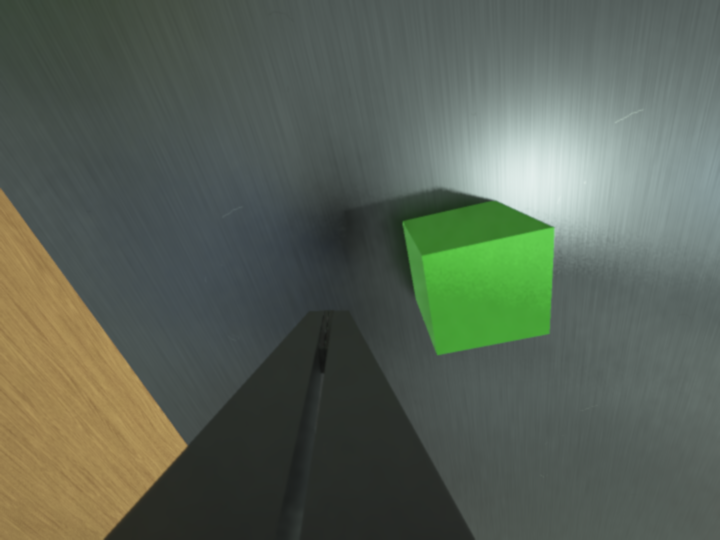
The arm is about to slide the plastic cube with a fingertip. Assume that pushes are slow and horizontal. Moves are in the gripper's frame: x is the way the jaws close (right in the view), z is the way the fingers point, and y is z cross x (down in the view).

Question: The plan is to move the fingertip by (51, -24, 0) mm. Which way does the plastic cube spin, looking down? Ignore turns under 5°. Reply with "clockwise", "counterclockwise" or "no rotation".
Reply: clockwise

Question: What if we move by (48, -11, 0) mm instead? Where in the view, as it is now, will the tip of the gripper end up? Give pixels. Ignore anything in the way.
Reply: (462, 293)

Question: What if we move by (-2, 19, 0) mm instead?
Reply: (326, 361)

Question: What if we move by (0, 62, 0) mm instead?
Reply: (336, 433)

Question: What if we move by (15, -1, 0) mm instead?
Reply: (369, 318)
